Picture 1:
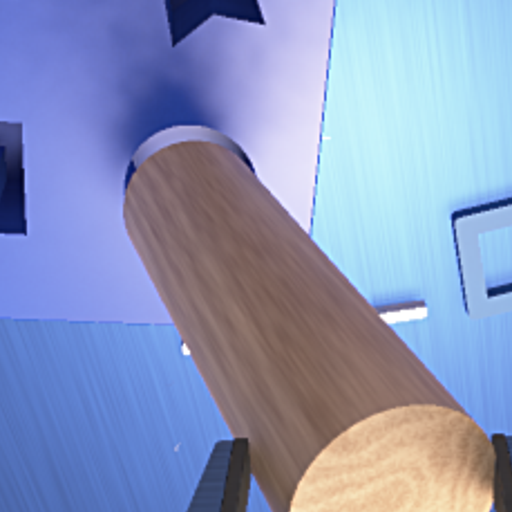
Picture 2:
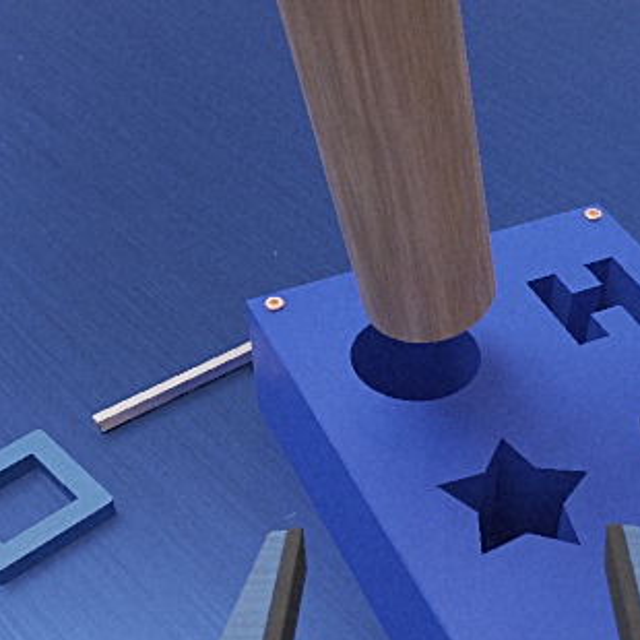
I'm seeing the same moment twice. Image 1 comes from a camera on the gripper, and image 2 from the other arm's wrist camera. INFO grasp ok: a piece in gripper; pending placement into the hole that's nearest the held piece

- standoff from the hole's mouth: 22.2 mm
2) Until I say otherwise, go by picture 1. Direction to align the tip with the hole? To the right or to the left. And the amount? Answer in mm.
right, 0.1 mm
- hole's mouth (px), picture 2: (415, 355)
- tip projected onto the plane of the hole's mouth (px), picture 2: (425, 365)
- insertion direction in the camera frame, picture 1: [-0.15, -0.54, 0.83]
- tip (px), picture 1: (192, 209)
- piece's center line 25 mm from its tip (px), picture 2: (411, 204)
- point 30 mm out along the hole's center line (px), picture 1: (195, 242)
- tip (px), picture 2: (428, 291)
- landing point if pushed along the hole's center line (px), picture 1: (190, 174)
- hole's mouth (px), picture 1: (192, 191)
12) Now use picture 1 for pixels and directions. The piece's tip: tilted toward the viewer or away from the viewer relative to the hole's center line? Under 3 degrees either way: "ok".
ok
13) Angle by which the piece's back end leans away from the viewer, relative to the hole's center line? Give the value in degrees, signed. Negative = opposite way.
0
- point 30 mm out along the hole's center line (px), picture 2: (419, 251)
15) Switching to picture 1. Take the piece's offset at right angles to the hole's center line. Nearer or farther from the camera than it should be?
nearer
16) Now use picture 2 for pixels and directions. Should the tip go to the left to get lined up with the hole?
yes
